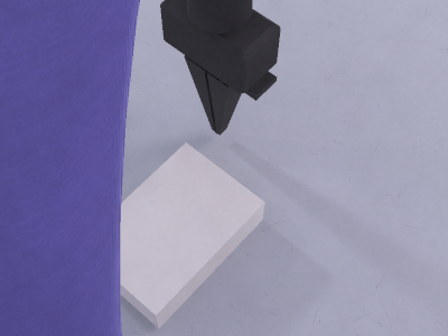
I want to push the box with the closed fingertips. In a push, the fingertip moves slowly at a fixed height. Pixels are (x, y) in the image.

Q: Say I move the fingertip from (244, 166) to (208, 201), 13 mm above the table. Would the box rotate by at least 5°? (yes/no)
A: no
